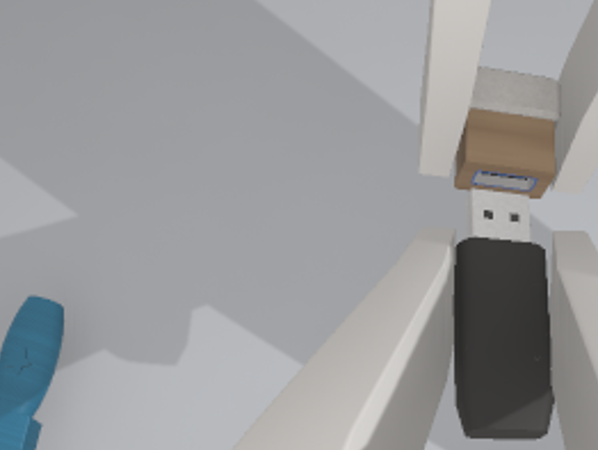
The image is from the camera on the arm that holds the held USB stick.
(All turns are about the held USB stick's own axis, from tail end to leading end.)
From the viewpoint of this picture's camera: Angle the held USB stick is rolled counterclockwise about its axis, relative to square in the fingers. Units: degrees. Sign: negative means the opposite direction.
-18
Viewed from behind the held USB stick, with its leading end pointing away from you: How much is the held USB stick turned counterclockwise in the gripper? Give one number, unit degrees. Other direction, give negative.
-18
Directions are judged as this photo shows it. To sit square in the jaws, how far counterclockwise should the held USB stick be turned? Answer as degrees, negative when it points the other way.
+18
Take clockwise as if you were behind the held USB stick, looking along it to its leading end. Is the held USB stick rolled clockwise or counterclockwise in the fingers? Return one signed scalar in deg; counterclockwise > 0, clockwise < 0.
-18
